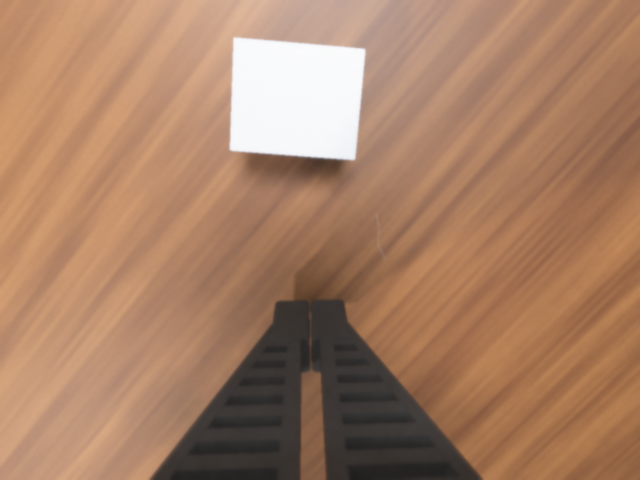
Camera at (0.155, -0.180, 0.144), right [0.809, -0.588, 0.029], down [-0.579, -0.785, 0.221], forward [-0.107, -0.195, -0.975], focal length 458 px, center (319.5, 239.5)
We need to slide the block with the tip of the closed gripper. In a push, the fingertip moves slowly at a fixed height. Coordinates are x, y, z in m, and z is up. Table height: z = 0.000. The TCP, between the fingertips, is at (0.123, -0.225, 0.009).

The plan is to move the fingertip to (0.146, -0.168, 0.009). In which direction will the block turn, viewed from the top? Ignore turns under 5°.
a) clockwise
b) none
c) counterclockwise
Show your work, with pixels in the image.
The push goes from (309, 315) to (257, 121).
In the image, it goes mostly up.
The center of mass is at (297, 104).
The push's line passes left of the center of mass.
Pushing up, left of the center of mass, turns it clockwise.
Answer: a
